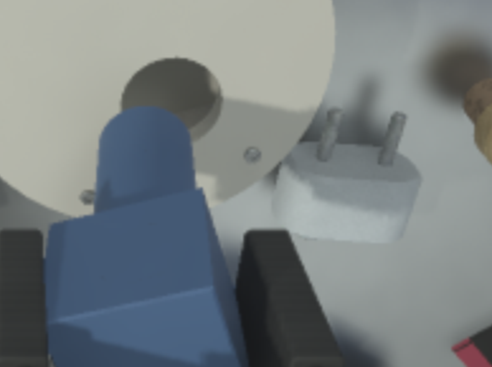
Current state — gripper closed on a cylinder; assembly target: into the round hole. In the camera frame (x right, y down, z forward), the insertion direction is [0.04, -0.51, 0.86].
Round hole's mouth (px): (171, 104)
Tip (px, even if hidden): (144, 143)
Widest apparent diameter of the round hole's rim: 103 px
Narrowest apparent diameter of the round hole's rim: 89 px
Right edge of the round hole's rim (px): (222, 92)
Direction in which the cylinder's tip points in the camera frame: [0.12, -0.52, 0.85]
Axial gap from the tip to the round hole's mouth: 11.5 mm
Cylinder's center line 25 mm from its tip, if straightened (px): (154, 196)
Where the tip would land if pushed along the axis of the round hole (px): (140, 123)
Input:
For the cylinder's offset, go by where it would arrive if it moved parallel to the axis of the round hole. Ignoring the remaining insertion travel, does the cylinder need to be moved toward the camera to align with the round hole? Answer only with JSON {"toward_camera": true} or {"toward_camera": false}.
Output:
{"toward_camera": true}
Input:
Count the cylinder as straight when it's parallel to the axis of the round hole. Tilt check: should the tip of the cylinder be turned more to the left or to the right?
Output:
left
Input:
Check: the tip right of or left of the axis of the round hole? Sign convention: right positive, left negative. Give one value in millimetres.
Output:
-8.8
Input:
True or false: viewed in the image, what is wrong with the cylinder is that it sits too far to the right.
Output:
False
